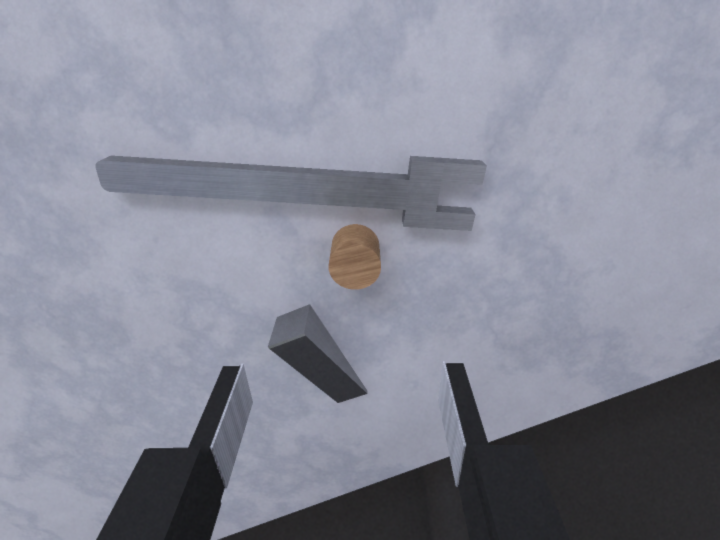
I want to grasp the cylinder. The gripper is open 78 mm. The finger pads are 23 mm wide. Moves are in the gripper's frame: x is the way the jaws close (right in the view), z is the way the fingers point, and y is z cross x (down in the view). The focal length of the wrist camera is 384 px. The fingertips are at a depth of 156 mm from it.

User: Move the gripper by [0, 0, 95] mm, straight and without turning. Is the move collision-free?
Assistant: Yes
